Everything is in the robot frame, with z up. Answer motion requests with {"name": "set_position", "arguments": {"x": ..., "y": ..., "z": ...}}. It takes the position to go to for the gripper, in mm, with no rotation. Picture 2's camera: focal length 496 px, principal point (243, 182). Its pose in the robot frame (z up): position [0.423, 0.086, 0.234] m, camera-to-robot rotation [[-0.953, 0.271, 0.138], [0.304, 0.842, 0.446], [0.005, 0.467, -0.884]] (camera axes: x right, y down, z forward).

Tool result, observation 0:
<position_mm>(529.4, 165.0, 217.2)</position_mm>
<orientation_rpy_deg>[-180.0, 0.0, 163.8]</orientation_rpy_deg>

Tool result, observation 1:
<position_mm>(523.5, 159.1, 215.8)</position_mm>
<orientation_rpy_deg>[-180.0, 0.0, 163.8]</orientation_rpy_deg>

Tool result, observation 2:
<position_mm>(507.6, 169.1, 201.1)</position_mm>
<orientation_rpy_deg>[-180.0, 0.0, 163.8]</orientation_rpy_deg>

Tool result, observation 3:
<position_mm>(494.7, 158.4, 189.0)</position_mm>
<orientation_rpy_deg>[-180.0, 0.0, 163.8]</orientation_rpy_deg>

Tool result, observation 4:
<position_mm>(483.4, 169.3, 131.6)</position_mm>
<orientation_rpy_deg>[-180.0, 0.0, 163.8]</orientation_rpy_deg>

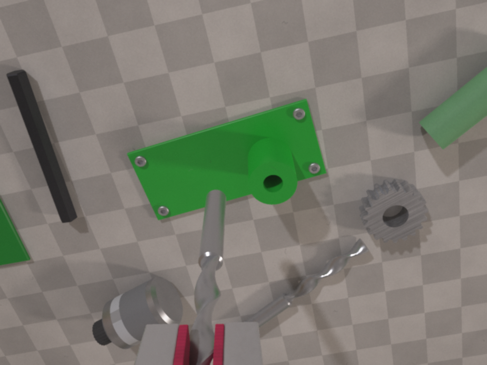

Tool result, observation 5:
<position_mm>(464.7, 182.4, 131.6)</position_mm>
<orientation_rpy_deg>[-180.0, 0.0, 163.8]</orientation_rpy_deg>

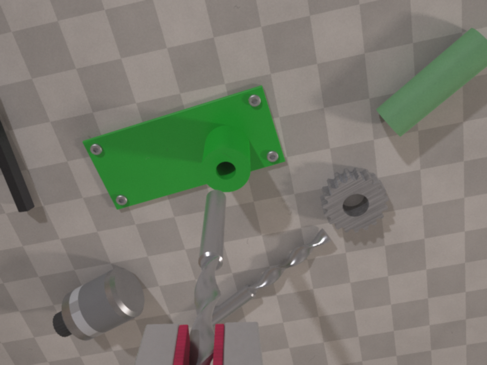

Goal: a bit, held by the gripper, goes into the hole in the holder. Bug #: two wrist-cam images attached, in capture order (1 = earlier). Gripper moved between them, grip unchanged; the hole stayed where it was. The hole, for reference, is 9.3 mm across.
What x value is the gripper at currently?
464.7 mm
